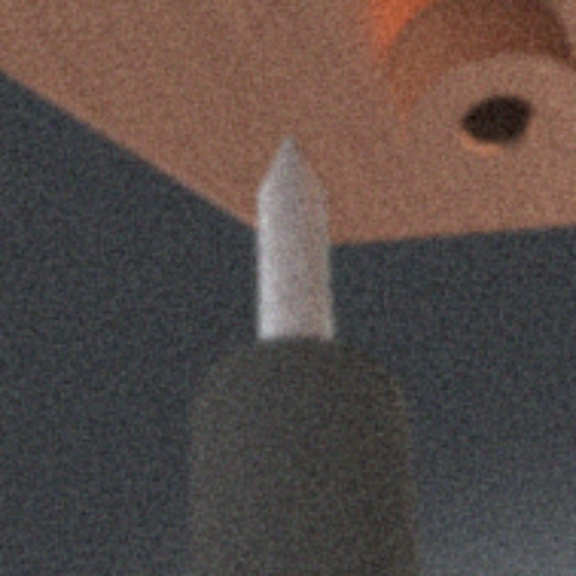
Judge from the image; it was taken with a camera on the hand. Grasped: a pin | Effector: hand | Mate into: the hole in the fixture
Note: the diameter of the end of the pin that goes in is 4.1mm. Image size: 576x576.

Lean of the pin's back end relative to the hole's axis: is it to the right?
No
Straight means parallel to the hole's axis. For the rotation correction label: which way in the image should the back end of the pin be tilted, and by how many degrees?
Right, 6°
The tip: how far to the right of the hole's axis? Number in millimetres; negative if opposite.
-13.3
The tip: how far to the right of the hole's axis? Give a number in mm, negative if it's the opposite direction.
-13.3
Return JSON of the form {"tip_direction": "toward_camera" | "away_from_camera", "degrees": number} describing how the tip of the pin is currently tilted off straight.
{"tip_direction": "away_from_camera", "degrees": 9}
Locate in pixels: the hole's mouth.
(499, 125)
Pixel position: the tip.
(289, 139)
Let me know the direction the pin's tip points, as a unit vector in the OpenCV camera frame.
[0.13, -0.51, 0.85]
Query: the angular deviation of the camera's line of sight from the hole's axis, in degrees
45°
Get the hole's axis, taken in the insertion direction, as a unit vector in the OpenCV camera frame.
[-0.02, -0.61, 0.79]
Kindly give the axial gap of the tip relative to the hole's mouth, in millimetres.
0.2 mm
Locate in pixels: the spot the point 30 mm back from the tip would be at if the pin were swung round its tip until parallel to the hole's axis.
(374, 511)
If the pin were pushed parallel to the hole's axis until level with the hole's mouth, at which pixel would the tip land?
(289, 137)
